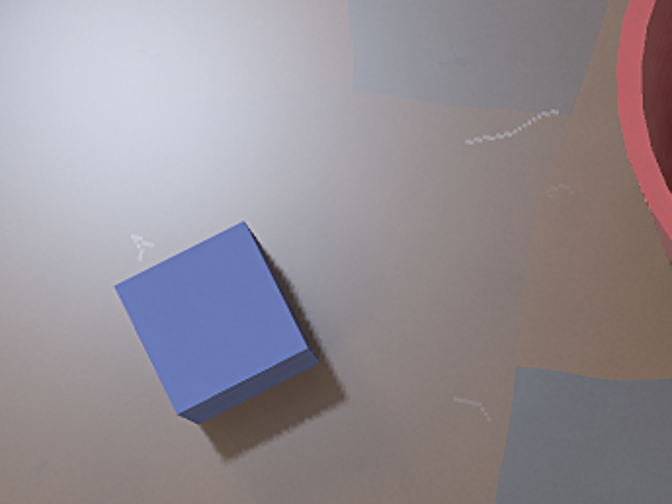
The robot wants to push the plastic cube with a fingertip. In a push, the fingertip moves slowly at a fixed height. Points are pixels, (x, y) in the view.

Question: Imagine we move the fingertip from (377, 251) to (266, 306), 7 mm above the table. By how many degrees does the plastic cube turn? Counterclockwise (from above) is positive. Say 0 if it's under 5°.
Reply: 0
